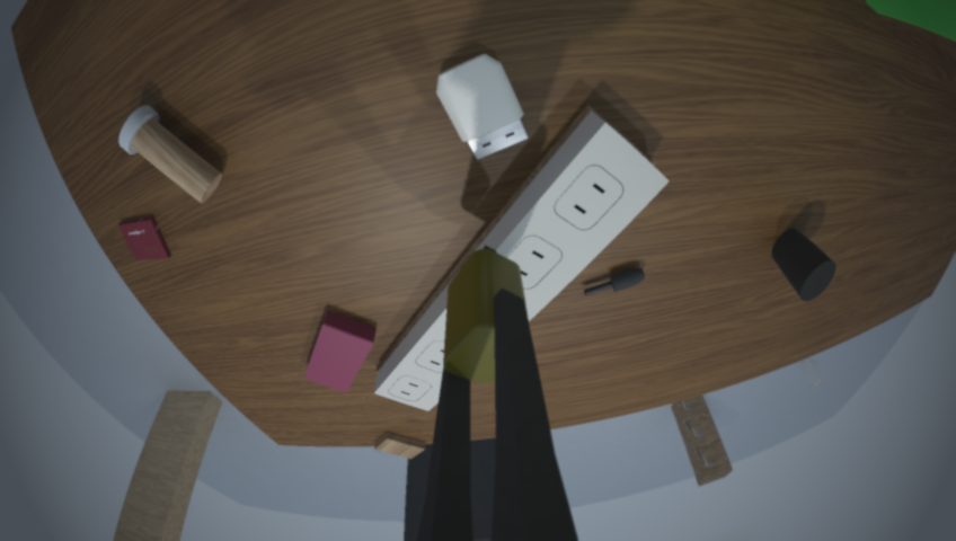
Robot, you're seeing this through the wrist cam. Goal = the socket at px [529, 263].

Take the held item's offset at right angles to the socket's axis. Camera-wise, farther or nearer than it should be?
Nearer
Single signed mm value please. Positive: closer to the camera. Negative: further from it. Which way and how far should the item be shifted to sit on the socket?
-8
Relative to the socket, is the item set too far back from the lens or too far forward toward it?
Too far forward toward the lens, 8 mm.
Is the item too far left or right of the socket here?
left
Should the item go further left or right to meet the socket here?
right
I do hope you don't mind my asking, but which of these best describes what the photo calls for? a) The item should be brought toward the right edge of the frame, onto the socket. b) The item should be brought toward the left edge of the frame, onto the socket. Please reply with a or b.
a
